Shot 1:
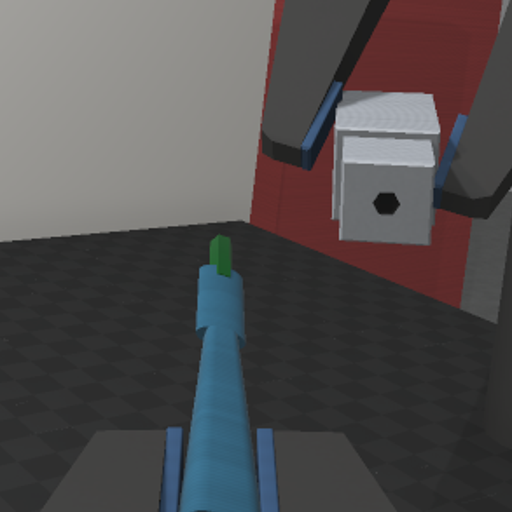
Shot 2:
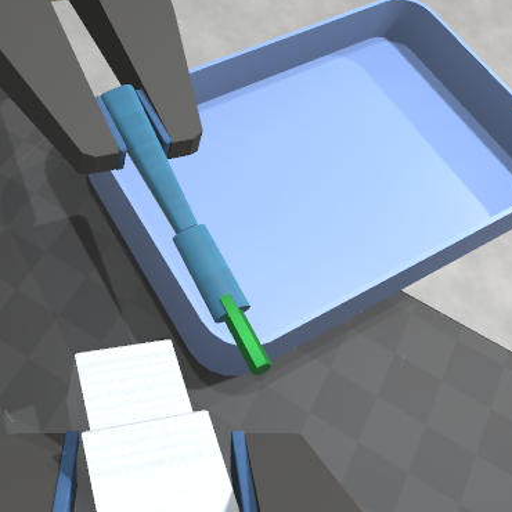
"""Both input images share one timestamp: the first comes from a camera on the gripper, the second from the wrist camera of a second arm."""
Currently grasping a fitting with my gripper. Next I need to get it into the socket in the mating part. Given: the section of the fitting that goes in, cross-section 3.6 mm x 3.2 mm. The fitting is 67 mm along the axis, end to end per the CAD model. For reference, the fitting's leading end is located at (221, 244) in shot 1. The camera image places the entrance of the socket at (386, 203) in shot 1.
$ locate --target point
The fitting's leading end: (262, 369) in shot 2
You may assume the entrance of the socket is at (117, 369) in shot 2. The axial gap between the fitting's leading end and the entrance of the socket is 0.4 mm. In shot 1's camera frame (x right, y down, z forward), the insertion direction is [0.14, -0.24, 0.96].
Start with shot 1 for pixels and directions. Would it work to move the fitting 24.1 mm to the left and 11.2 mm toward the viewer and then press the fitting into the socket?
Not yet. That move goes the wrong way. Swing the fitting's rear end 7.7° to the left, pivoting on its tip. Twist it 17.5° anticlockwise, as seen from its rear end. Shift the fitting 24.1 mm to the right and 11.2 mm toward the viewer. Then slide it straight in.
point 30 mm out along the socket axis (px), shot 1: (390, 291)
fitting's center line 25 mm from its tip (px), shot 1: (220, 322)
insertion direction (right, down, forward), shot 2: [0.25, 0.68, -0.69]
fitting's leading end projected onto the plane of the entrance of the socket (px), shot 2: (263, 371)
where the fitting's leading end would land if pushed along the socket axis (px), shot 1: (221, 243)
